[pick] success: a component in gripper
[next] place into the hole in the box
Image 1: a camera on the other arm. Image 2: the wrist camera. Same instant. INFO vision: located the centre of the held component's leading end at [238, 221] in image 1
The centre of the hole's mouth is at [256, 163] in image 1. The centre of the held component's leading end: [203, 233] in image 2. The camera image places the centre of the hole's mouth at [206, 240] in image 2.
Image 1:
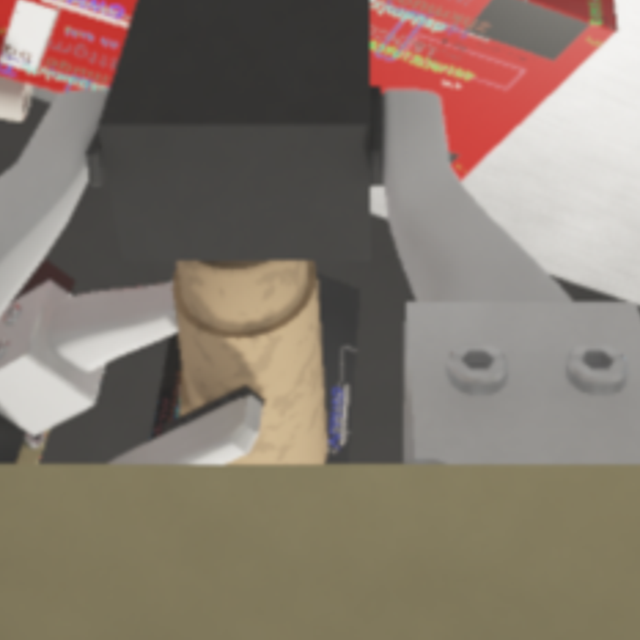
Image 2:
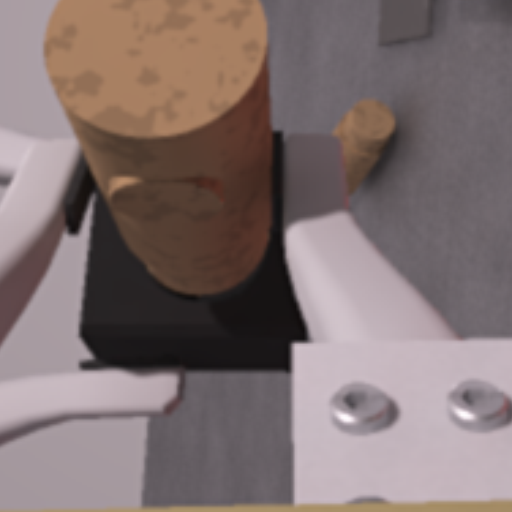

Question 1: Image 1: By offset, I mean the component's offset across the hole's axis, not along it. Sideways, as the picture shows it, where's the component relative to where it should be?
Too far left

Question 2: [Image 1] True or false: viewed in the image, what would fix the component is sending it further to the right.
True

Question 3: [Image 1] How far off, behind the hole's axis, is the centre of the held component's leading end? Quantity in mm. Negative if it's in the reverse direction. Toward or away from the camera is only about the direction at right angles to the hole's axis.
+1

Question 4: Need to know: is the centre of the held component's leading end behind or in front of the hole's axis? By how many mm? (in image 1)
1 mm behind

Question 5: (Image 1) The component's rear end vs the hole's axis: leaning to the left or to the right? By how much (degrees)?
0.3 degrees right
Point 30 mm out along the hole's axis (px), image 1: [268, 315]
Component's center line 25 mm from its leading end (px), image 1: [250, 339]
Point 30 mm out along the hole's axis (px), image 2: [185, 156]
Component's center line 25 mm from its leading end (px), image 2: [185, 157]
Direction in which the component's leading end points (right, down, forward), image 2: [0.02, 0.50, 0.87]
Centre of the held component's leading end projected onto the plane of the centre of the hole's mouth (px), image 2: [210, 261]
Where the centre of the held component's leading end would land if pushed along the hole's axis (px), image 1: [232, 159]

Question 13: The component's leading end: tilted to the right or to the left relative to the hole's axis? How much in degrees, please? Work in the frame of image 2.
0.1 degrees left
